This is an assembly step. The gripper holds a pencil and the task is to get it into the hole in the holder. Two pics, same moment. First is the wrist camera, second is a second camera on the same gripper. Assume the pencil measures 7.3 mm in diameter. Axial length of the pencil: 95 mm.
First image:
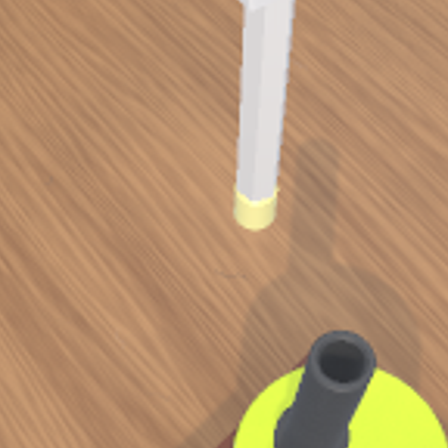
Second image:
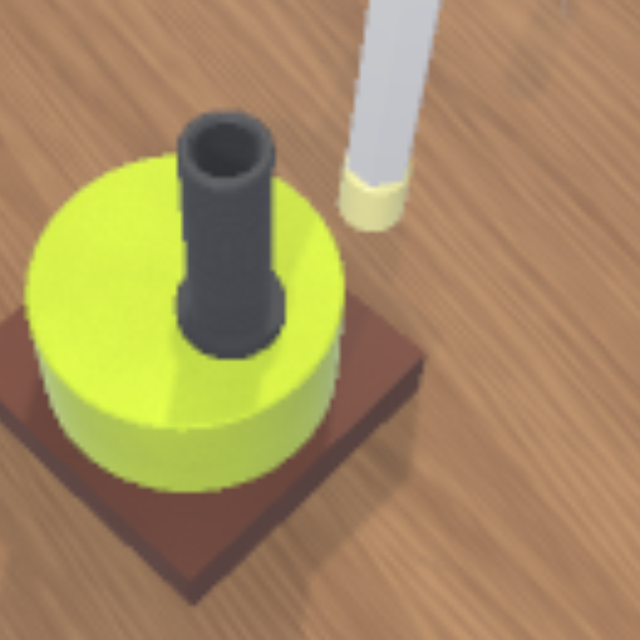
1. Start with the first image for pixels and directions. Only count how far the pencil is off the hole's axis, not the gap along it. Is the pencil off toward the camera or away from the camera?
away from the camera
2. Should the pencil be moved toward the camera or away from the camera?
toward the camera
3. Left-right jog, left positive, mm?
-22 mm
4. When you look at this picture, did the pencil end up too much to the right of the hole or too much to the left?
left
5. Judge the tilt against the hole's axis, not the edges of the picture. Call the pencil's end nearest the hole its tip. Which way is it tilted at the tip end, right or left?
right
